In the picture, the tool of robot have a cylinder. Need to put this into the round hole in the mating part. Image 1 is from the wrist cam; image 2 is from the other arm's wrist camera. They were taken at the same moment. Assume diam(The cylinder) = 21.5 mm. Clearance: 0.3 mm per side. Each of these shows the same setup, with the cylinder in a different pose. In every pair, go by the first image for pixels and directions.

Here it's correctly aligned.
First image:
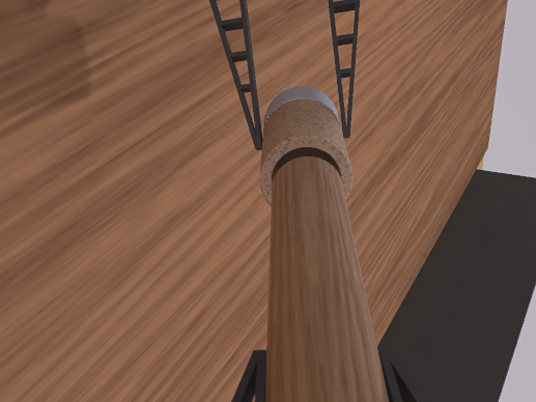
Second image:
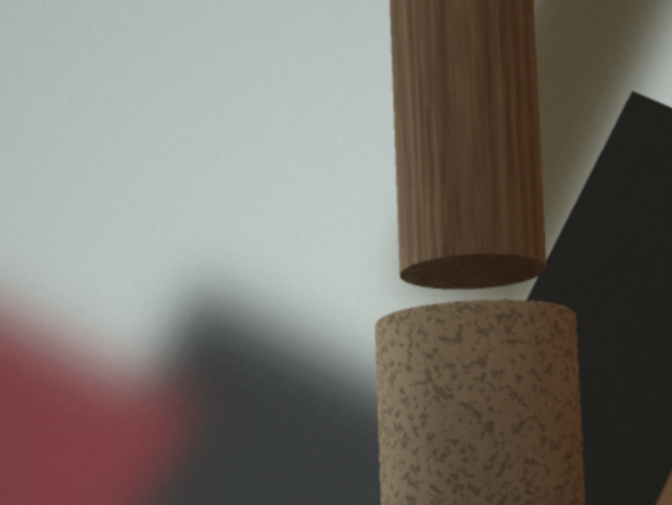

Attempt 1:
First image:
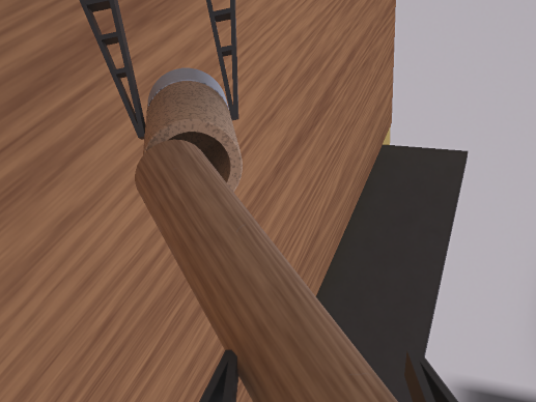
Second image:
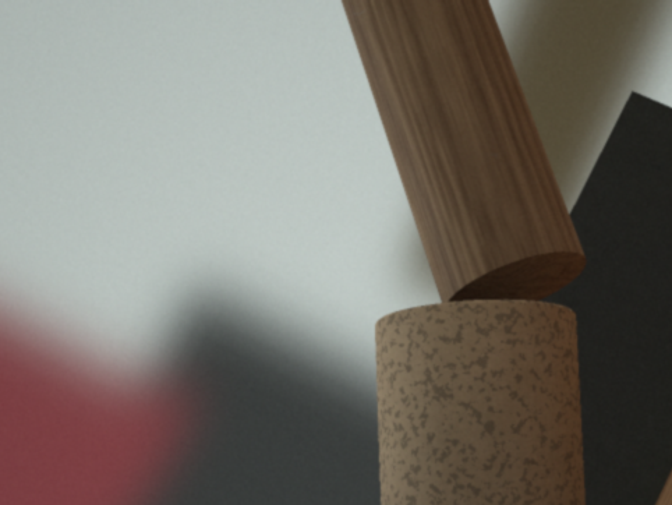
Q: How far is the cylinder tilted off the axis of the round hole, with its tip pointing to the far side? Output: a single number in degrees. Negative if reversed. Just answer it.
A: -4.6
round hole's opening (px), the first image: [193, 167]
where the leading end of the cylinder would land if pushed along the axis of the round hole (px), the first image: [172, 168]
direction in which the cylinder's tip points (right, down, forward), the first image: [-0.42, -0.57, 0.70]
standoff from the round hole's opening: 4.3 mm

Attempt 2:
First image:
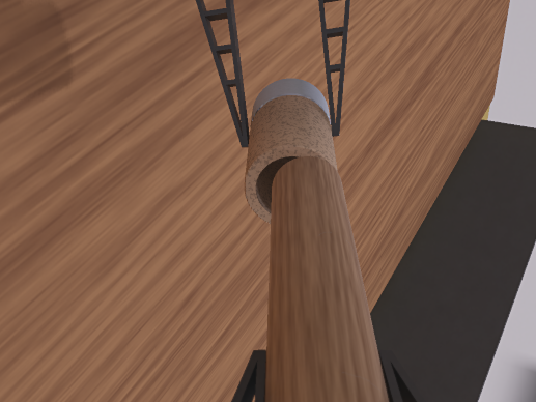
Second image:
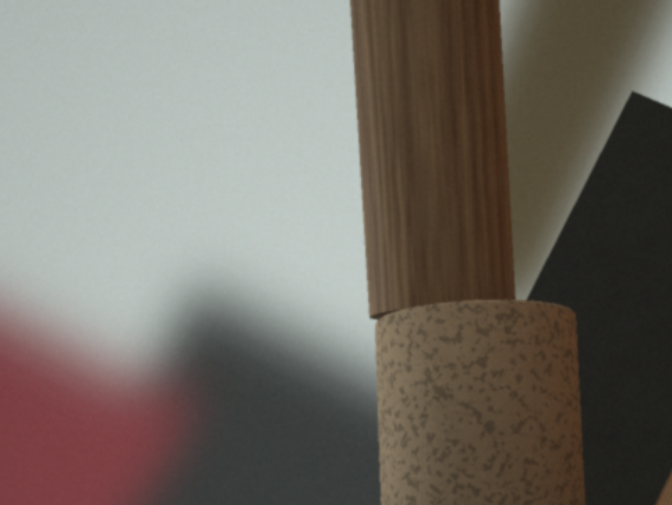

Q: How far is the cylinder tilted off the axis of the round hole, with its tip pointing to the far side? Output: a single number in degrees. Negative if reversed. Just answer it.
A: 5.6

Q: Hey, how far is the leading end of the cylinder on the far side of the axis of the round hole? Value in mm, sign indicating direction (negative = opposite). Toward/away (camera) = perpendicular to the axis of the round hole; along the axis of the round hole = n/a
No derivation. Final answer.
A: -0.2
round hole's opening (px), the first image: [291, 189]
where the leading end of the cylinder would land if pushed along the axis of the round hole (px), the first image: [306, 187]
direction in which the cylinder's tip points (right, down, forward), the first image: [0.01, -0.54, 0.84]
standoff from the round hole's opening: 1.2 mm
